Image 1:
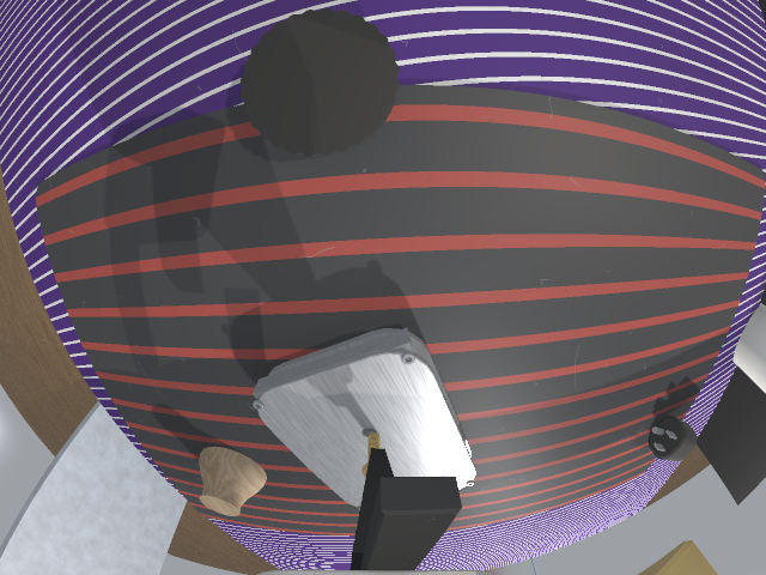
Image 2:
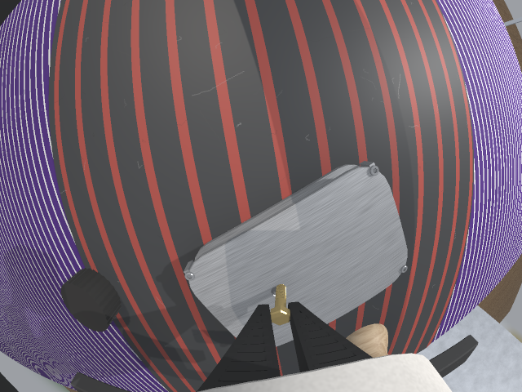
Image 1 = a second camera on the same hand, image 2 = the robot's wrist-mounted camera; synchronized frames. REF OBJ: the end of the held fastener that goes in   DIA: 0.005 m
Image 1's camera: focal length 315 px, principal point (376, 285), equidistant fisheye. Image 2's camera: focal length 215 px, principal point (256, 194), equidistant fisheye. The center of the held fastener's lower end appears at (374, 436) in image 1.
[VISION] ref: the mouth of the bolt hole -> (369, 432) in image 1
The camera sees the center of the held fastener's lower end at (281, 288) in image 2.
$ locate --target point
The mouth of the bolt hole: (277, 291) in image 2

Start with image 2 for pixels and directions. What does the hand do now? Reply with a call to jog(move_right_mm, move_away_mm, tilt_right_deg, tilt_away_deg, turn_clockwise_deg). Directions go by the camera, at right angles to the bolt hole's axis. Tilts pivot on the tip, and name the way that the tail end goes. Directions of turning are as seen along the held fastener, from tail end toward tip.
jog(-2.1, 1.8, 9, 2, 0)
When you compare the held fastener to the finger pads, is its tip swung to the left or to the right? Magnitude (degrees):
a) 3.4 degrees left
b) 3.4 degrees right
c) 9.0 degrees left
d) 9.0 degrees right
d
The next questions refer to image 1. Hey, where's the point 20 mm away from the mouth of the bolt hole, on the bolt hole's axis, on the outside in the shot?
(368, 473)
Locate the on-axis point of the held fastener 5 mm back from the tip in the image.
(374, 444)
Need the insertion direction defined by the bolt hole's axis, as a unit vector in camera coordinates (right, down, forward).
[0.00, -0.41, 0.91]
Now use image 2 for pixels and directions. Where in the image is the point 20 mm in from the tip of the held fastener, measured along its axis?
(280, 316)
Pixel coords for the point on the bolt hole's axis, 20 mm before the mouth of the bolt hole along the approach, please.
(283, 320)
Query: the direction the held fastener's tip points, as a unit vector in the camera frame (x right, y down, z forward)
[0.12, -0.20, 0.97]
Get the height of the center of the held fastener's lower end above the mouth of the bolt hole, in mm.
0.5 mm
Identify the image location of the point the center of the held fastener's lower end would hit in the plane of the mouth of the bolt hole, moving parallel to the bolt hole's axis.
(281, 287)
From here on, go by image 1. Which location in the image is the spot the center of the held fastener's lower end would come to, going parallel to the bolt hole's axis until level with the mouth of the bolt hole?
(374, 435)
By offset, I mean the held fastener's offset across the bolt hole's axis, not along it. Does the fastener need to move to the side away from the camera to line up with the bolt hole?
No
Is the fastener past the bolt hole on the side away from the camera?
Yes
